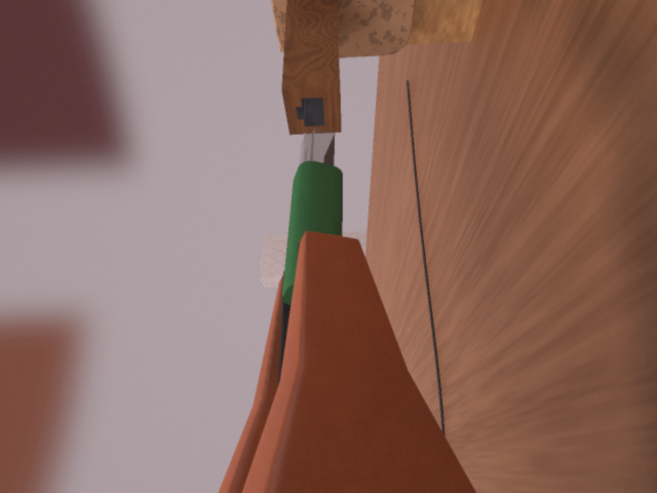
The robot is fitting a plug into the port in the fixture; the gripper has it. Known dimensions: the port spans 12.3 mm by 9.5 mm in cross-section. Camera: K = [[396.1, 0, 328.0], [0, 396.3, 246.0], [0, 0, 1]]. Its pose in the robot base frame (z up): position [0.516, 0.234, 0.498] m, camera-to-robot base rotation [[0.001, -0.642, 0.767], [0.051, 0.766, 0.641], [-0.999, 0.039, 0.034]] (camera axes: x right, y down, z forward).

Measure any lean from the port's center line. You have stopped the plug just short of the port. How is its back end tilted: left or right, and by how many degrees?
Left, 3°
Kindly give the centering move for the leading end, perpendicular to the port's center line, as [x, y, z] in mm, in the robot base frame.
[0.0, 0.0, 2.0]
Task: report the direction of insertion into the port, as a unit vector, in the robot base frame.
[0.94, -0.35, 0.00]
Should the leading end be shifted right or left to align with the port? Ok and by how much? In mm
left, 2 mm
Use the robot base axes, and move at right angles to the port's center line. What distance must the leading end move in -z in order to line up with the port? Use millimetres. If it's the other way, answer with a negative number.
-2
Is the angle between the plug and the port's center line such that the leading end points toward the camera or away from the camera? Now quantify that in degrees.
away, 2 degrees
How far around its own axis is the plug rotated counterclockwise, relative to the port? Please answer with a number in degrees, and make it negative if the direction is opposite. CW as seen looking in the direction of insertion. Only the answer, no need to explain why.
-21
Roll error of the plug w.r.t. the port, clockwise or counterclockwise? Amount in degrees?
clockwise, 21 degrees
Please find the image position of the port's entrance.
(313, 112)
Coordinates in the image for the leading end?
(319, 142)
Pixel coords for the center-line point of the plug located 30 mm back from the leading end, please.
(315, 217)
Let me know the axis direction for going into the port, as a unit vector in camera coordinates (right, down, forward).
[-0.02, -0.87, 0.49]
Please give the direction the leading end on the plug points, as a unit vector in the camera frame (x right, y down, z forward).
[0.03, -0.85, 0.53]
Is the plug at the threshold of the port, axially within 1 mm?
no
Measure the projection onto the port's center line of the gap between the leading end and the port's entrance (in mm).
14 mm
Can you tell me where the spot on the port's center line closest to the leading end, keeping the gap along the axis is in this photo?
(313, 142)
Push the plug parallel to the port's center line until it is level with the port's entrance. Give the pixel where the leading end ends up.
(319, 112)
